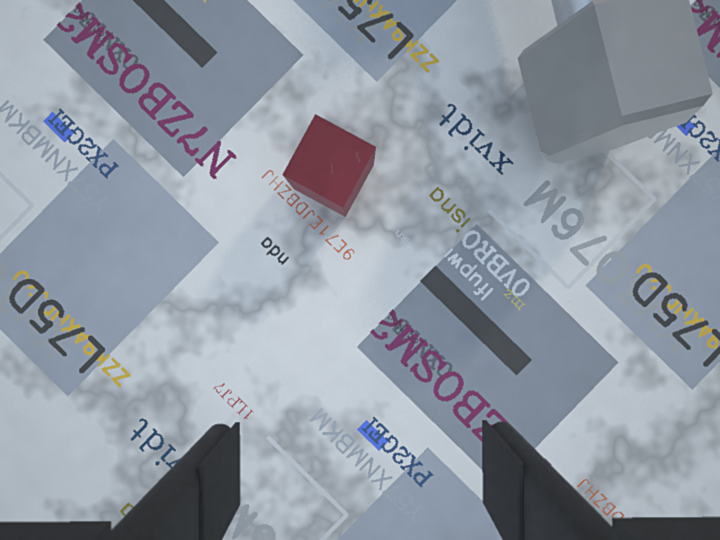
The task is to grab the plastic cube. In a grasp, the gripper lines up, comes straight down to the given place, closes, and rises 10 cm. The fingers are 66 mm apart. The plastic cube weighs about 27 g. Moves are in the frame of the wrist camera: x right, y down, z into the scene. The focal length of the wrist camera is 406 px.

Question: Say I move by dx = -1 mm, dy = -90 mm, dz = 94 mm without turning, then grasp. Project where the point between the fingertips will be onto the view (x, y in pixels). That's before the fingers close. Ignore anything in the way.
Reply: (359, 195)

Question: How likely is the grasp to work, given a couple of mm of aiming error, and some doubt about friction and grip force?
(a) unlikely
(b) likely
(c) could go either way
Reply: c

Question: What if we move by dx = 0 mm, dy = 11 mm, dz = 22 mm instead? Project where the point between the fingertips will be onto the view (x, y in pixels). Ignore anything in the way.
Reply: (361, 464)

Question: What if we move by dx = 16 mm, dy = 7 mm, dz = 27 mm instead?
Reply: (409, 446)

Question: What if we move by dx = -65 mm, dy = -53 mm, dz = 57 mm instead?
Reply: (204, 268)
